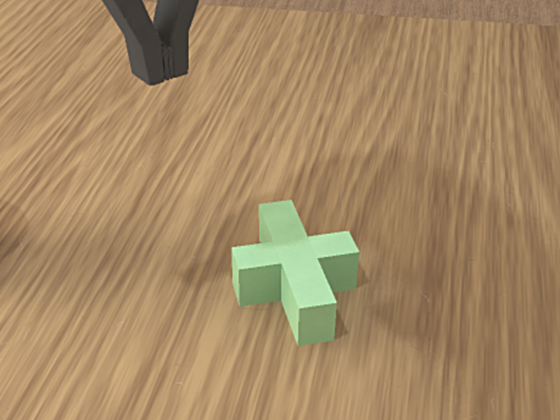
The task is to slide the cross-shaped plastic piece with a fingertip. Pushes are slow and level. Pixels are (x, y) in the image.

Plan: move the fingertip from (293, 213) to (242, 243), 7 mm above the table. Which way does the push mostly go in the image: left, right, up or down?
left

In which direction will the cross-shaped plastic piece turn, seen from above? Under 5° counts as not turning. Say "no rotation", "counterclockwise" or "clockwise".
counterclockwise
